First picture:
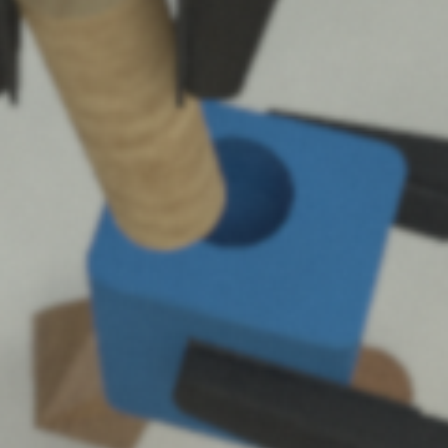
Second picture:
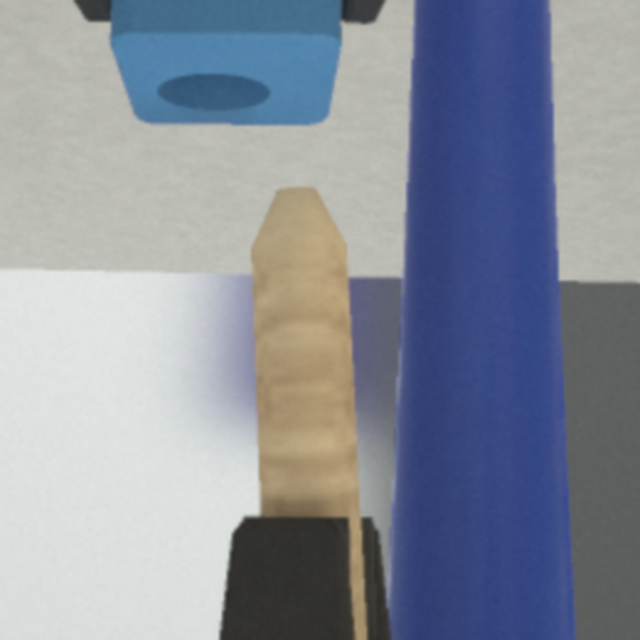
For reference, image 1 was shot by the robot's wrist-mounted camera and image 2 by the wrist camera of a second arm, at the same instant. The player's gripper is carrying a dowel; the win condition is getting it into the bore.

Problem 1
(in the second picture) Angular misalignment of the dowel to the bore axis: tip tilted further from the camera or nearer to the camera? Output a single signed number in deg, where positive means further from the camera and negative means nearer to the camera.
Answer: -8

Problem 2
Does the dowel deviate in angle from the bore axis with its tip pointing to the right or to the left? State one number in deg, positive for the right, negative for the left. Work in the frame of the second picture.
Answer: -3

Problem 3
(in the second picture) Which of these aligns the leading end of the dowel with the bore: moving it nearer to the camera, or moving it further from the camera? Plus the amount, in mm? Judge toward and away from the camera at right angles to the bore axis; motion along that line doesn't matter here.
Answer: 3 mm nearer

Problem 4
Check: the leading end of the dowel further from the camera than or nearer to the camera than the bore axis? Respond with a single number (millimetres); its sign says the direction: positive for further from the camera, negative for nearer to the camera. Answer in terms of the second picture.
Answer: 3
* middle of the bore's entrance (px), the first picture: [232, 191]
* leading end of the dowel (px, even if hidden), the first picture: [177, 224]
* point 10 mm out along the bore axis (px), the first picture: [235, 151]
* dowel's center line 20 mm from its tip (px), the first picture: [145, 137]
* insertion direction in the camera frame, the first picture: [0.01, 0.44, 0.90]
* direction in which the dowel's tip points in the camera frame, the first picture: [0.15, 0.43, 0.89]
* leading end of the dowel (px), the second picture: [296, 189]
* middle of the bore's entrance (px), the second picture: [214, 92]
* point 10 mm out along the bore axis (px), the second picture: [212, 174]
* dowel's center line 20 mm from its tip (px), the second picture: [303, 362]
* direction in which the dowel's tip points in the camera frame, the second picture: [-0.04, -0.98, 0.21]
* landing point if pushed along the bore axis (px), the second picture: [296, 102]
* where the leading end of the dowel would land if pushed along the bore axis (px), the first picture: [177, 264]

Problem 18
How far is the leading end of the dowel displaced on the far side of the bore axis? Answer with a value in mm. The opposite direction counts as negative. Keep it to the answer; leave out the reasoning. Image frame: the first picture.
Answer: -9

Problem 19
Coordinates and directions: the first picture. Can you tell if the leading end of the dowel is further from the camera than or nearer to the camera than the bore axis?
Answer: nearer
